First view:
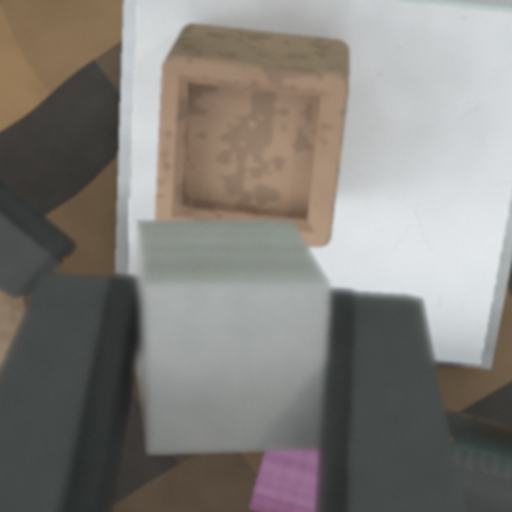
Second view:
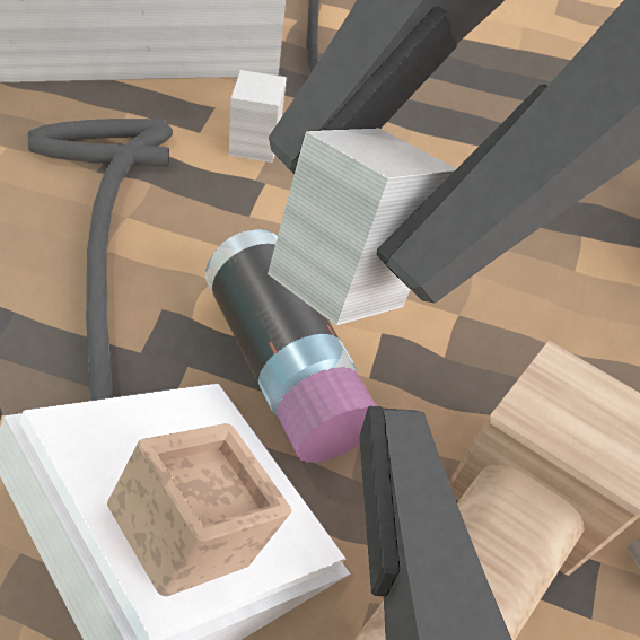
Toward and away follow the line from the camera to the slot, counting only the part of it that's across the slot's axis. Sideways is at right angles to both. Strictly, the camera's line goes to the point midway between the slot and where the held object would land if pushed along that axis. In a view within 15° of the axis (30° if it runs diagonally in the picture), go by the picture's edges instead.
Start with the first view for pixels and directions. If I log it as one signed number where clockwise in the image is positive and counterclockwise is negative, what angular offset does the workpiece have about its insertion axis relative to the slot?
-3°
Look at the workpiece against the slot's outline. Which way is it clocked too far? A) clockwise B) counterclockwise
B
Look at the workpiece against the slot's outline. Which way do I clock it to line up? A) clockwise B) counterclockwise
A
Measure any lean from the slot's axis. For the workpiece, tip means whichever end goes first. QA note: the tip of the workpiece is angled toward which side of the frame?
Left
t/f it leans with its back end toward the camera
true
